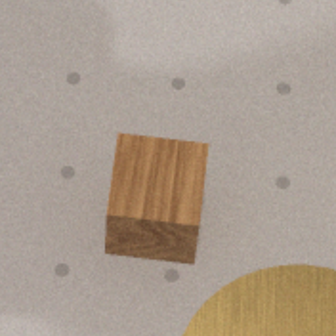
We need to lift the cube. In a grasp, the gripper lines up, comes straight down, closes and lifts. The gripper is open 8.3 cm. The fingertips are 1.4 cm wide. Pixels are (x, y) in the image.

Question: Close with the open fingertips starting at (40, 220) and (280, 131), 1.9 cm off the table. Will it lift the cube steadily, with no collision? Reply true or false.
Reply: true
